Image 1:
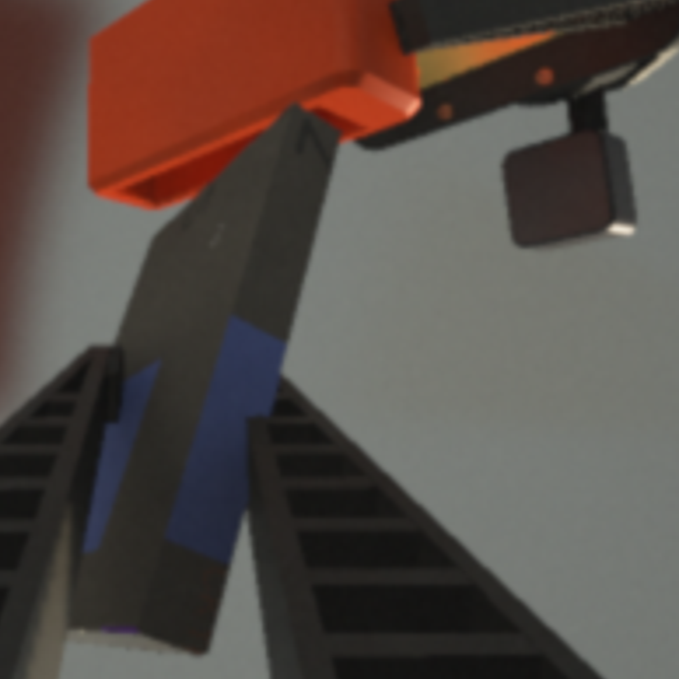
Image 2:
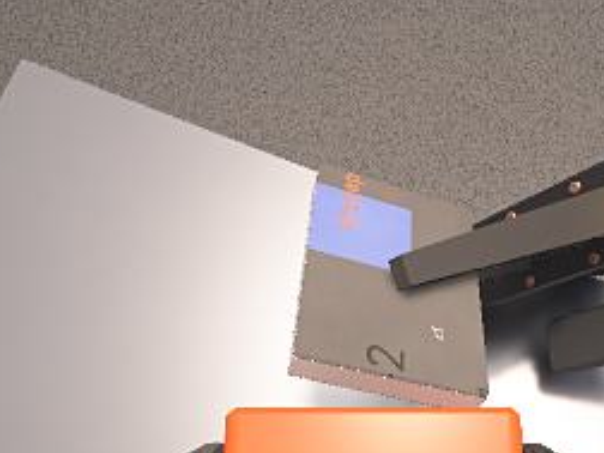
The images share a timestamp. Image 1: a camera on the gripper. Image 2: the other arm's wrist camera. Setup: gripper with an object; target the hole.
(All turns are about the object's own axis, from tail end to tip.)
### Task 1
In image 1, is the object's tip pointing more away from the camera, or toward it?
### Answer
away

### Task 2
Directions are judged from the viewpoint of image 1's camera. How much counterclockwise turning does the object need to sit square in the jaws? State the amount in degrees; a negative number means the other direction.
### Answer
27.3

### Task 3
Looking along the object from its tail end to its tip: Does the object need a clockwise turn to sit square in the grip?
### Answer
no

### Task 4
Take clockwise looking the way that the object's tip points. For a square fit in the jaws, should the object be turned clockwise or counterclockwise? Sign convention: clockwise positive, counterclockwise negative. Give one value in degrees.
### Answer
-27.3
